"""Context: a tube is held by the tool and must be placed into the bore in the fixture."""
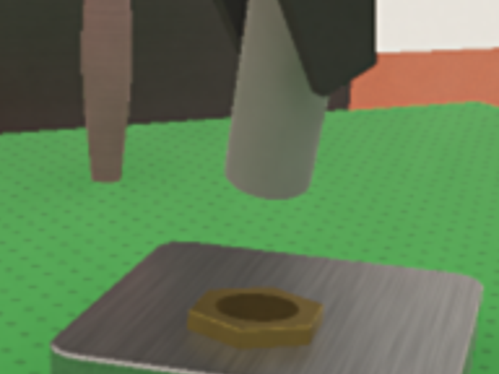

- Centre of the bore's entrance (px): (257, 307)
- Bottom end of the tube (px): (267, 175)
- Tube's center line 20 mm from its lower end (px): (279, 108)
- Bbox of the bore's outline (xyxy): [215, 293, 299, 321]
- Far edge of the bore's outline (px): (258, 293)
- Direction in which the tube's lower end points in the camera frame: [-0.14, 0.71, 0.69]
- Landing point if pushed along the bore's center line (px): (259, 306)
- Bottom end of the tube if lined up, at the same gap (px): (264, 175)

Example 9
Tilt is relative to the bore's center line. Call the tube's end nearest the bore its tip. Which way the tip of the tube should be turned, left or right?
It should be turned to the right.

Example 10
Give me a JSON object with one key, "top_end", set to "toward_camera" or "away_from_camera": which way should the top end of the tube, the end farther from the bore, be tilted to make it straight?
{"top_end": "away_from_camera"}

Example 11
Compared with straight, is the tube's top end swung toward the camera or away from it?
The top end is swung toward the camera.
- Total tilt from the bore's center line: 19.7 degrees
